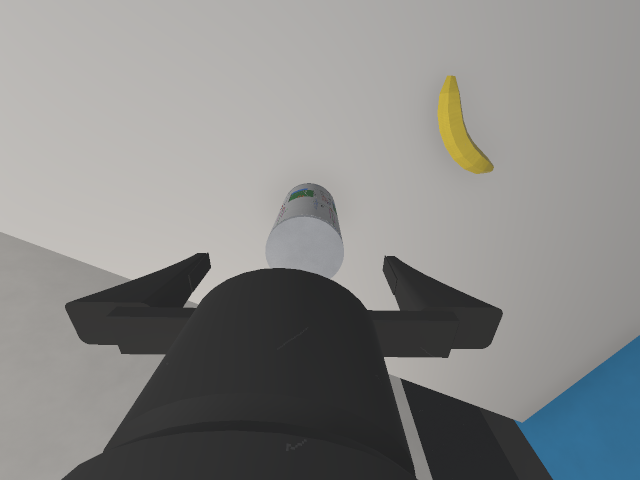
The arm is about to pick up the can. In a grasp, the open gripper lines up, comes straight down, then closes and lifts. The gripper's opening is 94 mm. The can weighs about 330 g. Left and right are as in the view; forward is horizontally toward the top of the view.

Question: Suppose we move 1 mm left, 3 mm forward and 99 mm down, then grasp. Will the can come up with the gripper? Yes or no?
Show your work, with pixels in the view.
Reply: Open fingertips: (250, 202) and (357, 204)
Their height above the table: 92 mm
Way in: clear.
The fingers overlap it by 30 mm from their tips.
They meet a corner or a slope.
That's too steep for friction to hold.
Answer: No
